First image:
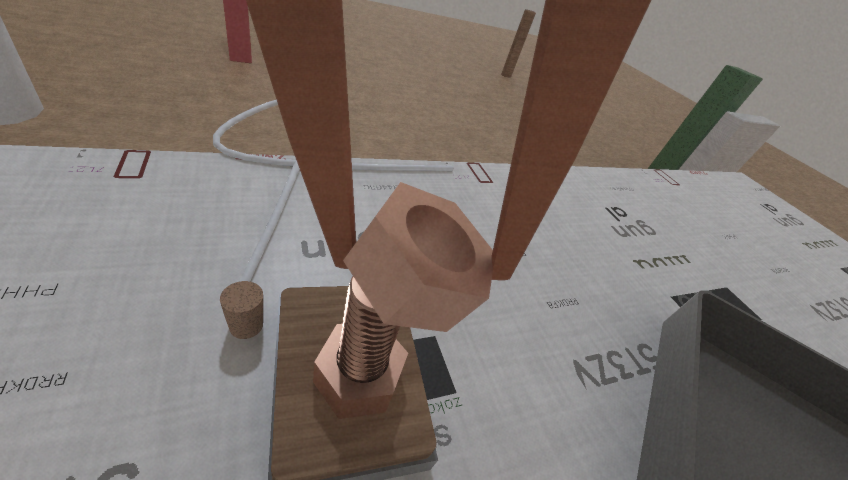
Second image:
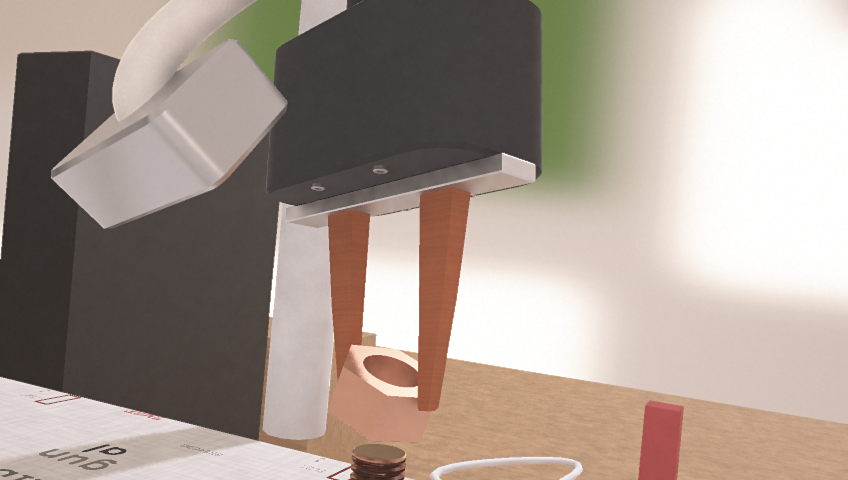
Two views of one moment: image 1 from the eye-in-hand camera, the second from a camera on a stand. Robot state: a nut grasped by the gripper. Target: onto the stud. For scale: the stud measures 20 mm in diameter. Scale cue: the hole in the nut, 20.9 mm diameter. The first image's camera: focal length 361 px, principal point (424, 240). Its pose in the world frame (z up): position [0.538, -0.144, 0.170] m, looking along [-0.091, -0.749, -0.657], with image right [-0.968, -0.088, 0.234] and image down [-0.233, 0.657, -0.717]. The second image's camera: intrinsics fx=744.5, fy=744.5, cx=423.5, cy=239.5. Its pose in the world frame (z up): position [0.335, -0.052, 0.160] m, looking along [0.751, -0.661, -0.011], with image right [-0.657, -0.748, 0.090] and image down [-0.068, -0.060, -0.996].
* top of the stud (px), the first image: (380, 285)
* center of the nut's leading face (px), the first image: (405, 275)
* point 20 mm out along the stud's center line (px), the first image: (392, 240)
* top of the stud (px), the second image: (379, 451)
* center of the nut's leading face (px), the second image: (377, 414)
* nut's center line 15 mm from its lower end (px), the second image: (390, 375)
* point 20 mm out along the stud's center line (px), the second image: (384, 395)
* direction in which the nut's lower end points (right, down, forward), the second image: [-0.33, 0.91, 0.25]
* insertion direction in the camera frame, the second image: [-0.09, 1.00, 0.01]
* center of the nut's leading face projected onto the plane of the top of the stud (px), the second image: (372, 459)
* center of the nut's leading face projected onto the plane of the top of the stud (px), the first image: (395, 308)
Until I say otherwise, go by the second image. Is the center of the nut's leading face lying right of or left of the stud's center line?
left
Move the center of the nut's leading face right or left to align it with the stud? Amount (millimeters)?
right, 2 mm
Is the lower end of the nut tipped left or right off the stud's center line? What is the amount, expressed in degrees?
left, 13°
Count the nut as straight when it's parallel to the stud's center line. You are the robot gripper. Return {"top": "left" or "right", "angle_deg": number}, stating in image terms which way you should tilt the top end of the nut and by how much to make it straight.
{"top": "left", "angle_deg": 13}
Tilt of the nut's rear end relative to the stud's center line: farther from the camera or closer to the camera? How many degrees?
closer, 15°
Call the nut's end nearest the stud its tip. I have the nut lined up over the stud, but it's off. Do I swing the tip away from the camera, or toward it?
Toward the camera.
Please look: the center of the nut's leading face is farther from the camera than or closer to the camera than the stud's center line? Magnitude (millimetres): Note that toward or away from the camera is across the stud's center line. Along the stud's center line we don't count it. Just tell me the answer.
closer, 9 mm
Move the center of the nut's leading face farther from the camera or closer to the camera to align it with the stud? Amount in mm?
farther, 9 mm
